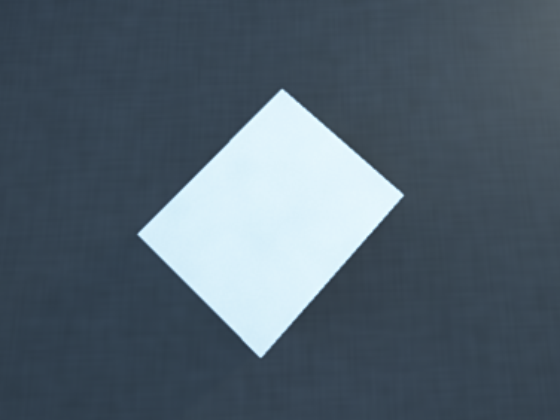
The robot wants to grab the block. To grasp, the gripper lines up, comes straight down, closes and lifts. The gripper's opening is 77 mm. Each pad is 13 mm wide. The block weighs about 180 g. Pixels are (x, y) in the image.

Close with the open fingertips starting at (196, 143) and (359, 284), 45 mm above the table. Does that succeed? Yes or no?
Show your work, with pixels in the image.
Way in: clear.
The fingers overlap it by 6 mm from their tips.
Width at the pads: 57 mm
Once gripped, the pads press on it head-on.
Weight: about 180 g
Center of mass: (280, 220), 1 mm horizontally from the middle of where it's gripped
The pads can hold that.
Answer: Yes
